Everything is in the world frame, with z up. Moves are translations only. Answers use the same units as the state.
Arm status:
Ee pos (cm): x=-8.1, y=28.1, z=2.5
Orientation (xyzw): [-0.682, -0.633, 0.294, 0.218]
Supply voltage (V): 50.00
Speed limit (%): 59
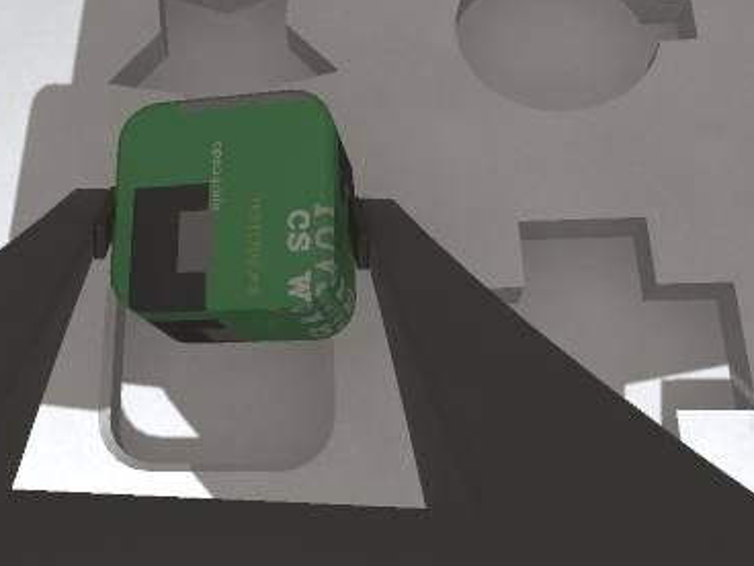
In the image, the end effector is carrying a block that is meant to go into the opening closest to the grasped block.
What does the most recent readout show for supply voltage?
50.00 V

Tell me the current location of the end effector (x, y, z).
x=-8.1, y=28.1, z=2.5

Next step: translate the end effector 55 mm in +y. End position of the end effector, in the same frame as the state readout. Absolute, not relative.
x=-8.1, y=33.6, z=2.5
